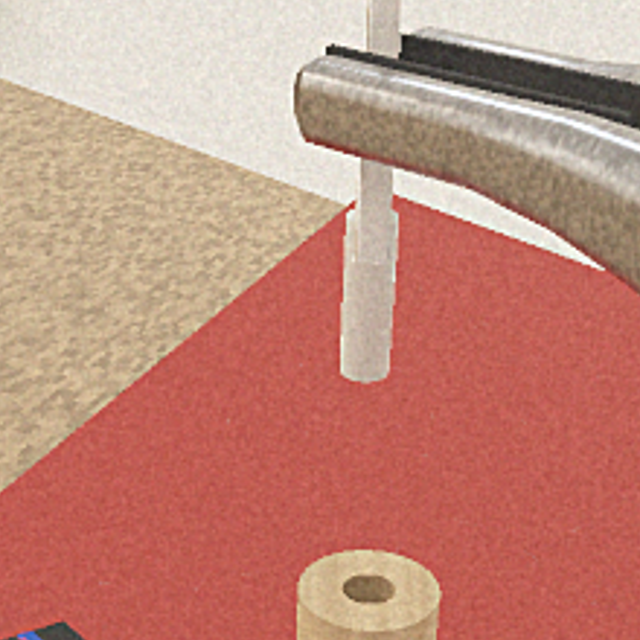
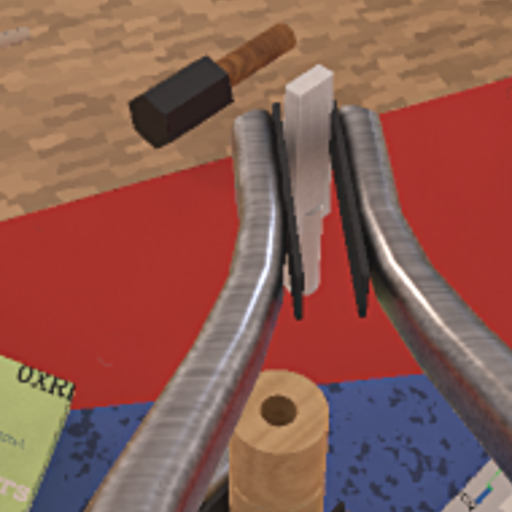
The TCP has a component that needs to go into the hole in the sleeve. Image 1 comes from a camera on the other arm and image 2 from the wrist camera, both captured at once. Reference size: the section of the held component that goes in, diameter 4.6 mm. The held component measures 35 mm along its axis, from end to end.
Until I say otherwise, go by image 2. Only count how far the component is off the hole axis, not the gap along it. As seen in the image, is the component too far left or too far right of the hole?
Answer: Too far right

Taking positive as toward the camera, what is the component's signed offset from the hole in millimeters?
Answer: -5 mm
